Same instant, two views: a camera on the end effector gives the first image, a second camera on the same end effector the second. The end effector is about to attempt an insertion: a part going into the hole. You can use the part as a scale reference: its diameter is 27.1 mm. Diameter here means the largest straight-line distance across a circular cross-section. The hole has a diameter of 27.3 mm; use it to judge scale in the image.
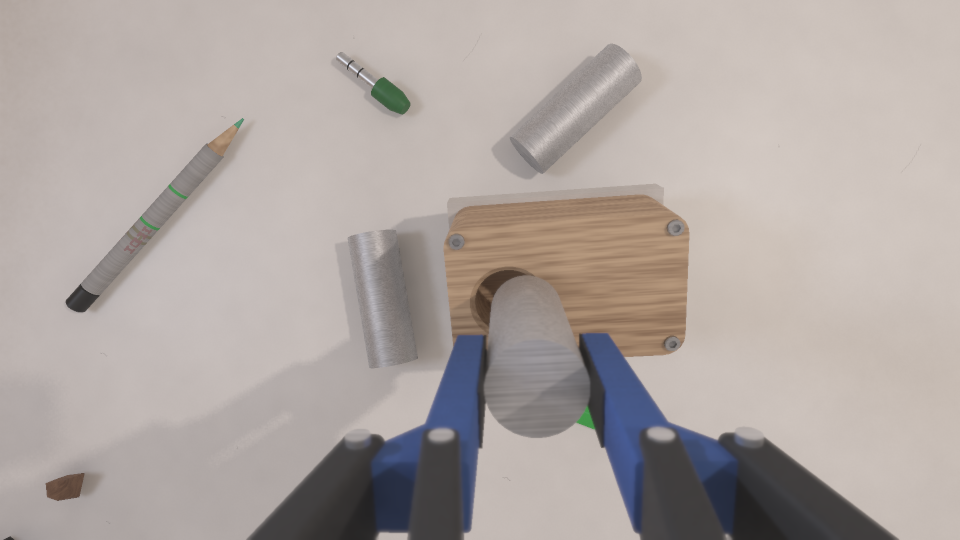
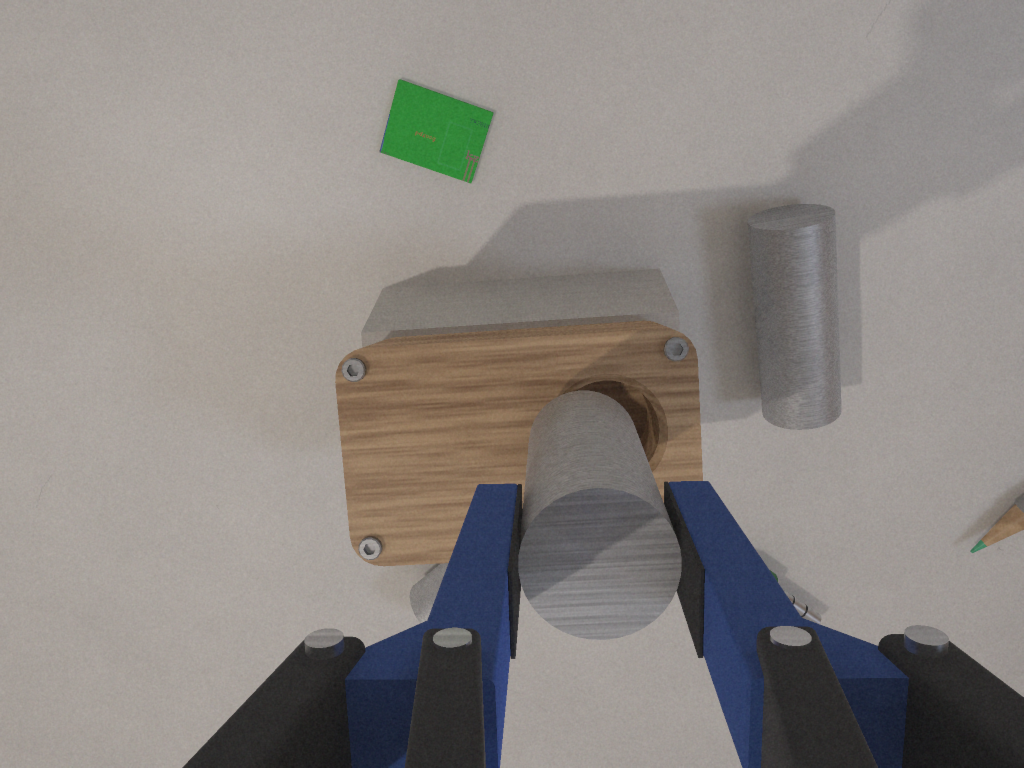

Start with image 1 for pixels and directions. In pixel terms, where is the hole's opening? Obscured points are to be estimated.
(508, 303)

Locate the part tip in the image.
(526, 309)

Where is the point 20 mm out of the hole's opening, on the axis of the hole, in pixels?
(509, 323)

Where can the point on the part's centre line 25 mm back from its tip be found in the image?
(529, 330)

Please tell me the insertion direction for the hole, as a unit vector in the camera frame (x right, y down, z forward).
[0.04, -0.30, 0.95]

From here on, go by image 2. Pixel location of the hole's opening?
(607, 433)

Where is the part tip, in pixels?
(583, 443)

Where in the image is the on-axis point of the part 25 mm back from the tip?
(587, 474)

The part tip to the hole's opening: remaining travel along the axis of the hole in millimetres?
9 mm

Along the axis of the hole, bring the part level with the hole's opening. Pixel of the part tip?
(581, 436)

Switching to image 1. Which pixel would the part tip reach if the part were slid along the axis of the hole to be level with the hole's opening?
(525, 301)

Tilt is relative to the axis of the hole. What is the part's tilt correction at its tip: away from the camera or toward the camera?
The tip needs 5.3° toward the camera.

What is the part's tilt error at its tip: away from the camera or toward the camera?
The tip is off by 5.3° away from the camera.

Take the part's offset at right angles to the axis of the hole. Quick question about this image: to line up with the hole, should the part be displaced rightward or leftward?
It should be displaced leftward.

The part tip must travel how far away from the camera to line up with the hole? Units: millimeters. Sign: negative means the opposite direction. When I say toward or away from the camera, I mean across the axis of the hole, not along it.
0
